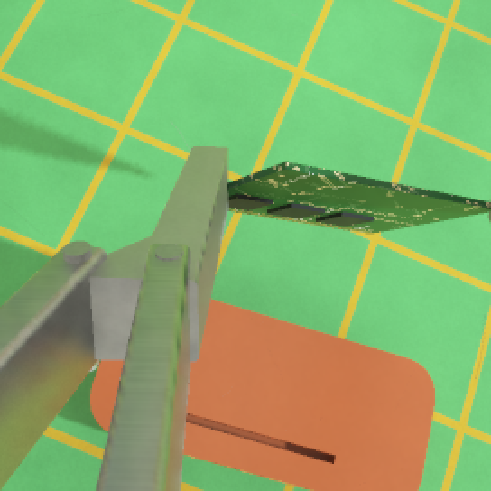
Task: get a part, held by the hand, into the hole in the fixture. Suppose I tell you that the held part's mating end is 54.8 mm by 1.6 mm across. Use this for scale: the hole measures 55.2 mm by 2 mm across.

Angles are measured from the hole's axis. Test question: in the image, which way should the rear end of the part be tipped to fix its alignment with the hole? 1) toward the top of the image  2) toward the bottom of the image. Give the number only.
1

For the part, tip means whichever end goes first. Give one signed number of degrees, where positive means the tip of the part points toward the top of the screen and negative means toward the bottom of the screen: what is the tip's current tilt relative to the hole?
6

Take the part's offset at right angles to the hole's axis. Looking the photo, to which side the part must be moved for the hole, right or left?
Left

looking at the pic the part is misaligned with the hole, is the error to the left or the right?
to the right

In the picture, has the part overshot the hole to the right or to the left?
It has overshot to the right.

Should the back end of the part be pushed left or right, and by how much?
Left, 18°

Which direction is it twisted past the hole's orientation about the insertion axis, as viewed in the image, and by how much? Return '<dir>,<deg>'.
counterclockwise,13

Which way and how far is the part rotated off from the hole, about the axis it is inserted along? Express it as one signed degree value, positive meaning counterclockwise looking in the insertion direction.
+13°

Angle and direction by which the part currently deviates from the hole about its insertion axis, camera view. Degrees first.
13° counterclockwise

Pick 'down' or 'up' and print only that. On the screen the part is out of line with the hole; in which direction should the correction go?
down

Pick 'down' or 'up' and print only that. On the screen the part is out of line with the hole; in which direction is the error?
up
